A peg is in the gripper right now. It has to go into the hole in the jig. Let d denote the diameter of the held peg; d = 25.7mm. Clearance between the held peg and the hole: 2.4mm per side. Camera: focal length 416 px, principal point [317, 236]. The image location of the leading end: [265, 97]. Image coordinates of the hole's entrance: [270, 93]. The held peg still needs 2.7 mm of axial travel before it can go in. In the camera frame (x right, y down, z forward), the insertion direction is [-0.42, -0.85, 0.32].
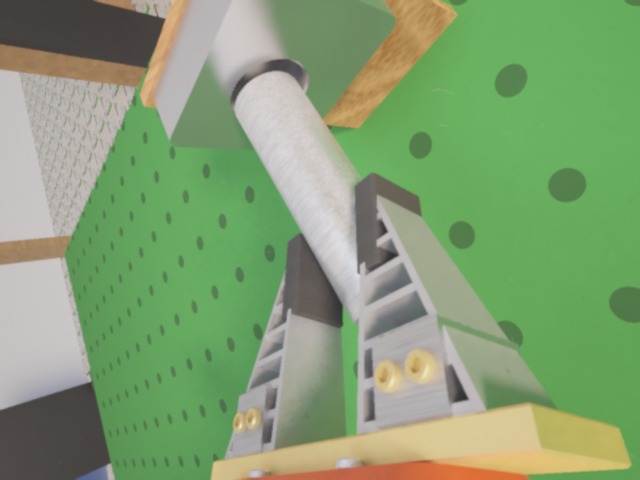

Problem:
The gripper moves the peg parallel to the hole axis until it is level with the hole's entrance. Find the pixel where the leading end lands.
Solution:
[262, 91]

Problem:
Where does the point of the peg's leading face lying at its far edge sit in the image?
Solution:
[274, 114]

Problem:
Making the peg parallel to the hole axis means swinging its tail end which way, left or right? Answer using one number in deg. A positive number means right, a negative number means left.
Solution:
-4

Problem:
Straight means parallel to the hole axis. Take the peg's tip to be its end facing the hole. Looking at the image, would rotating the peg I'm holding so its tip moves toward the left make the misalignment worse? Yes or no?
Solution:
Yes

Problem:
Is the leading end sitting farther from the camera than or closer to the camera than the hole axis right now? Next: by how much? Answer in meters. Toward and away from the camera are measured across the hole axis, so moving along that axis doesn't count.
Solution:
0.0029 m closer

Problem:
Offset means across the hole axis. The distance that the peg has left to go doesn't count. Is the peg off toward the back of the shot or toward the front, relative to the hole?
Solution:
Toward the front

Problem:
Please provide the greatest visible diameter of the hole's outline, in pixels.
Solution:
80

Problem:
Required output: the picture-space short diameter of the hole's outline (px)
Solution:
53

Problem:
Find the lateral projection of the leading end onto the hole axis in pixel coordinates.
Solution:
[273, 98]

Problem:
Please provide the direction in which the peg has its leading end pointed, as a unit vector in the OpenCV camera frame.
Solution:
[-0.47, -0.80, 0.37]

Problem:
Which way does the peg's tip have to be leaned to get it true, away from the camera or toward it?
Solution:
Toward

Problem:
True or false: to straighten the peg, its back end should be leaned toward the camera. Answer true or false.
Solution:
false
